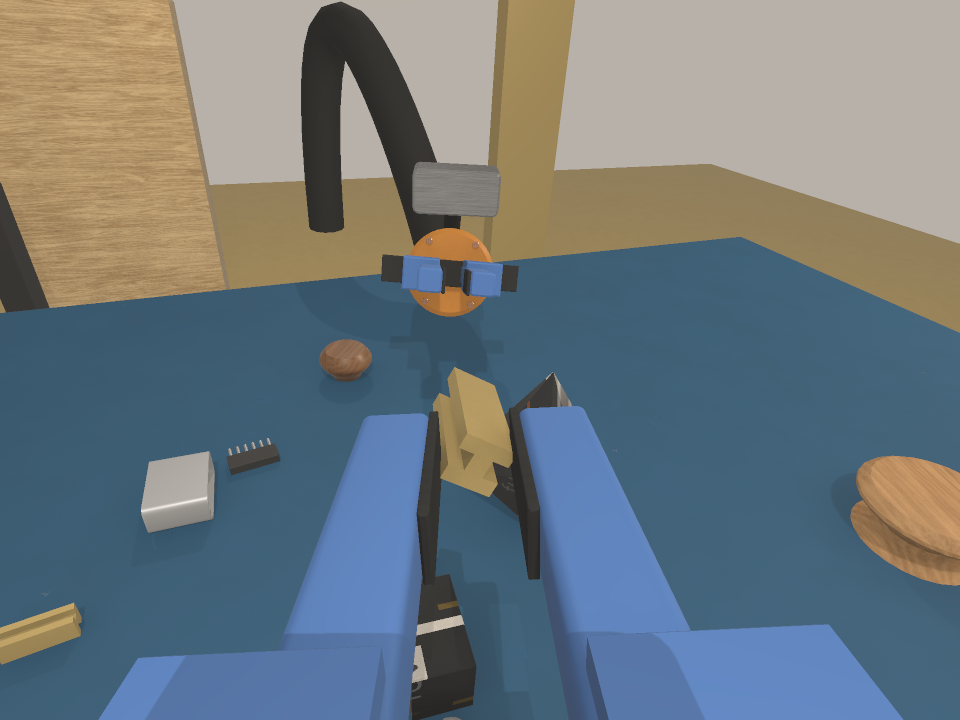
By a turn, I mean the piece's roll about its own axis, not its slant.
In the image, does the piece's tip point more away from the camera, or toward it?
away
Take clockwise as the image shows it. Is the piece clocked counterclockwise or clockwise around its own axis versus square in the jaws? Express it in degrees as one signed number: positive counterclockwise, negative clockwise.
-32
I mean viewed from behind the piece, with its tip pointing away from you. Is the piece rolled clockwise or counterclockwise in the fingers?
clockwise
